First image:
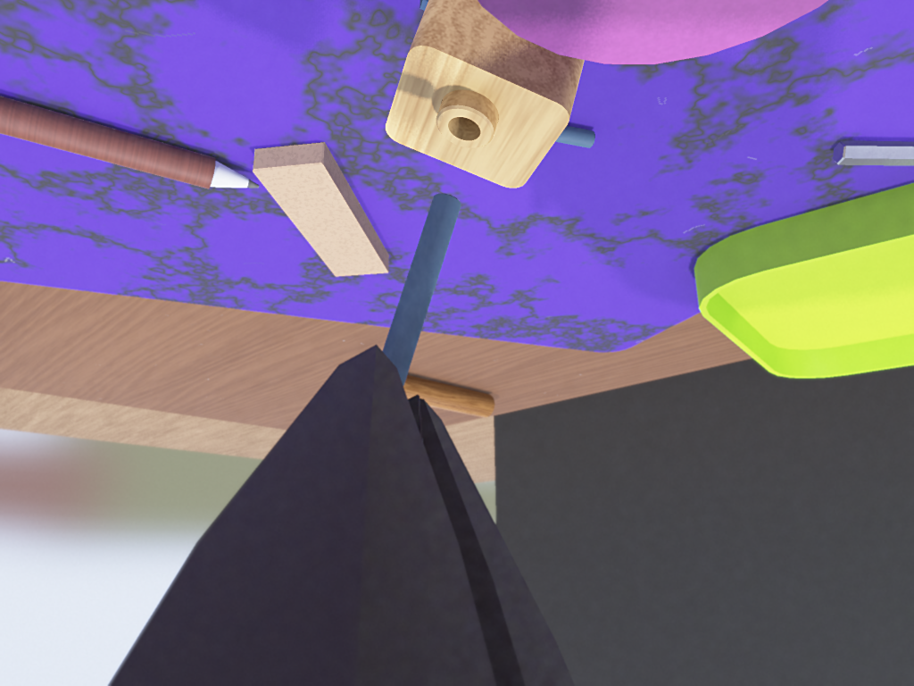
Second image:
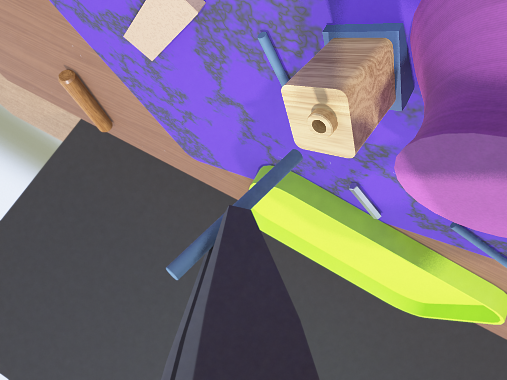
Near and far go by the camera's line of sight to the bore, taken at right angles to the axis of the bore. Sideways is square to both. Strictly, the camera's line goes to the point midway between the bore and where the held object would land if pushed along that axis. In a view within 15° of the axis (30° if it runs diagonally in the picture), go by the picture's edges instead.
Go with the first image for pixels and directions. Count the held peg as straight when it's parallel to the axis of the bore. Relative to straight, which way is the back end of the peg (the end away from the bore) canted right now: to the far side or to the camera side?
Far side

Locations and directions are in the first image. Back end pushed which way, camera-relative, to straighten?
Toward the camera.

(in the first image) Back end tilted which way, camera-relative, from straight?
Away from the camera.

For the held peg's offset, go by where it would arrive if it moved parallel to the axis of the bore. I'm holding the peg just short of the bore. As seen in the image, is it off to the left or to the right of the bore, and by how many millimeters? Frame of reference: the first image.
To the right, 1.1 mm

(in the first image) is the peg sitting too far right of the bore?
yes
